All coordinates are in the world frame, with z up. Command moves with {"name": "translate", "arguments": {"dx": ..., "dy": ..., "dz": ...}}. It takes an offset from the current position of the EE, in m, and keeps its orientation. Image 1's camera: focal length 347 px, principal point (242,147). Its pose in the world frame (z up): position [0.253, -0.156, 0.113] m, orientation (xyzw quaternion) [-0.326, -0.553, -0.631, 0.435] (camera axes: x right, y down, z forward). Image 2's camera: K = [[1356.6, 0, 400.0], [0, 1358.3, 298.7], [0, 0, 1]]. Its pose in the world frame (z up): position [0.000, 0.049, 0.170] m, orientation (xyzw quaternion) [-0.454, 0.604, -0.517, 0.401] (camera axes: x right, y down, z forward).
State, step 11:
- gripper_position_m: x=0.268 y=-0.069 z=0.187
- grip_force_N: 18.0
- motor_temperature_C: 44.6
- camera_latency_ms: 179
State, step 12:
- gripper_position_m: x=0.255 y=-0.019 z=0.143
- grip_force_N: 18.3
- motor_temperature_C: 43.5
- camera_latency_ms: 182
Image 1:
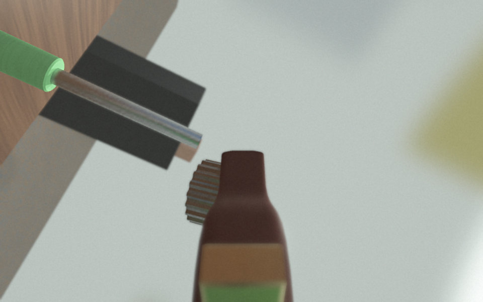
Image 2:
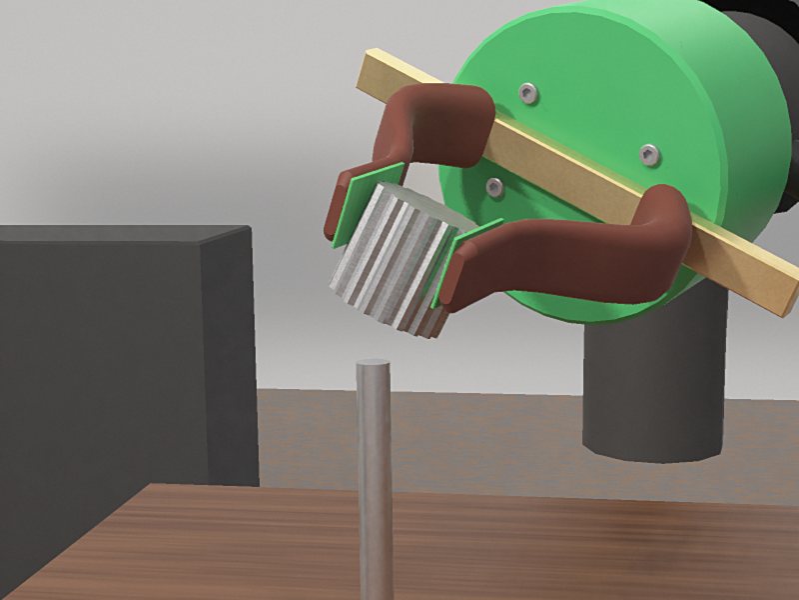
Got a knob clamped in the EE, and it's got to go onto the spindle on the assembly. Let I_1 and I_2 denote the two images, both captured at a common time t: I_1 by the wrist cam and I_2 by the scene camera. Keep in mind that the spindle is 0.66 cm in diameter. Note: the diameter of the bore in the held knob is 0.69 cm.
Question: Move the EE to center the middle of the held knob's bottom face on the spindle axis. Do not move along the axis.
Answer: {"name": "translate", "arguments": {"dx": -0.018, "dy": 0.007, "dz": 0.000}}
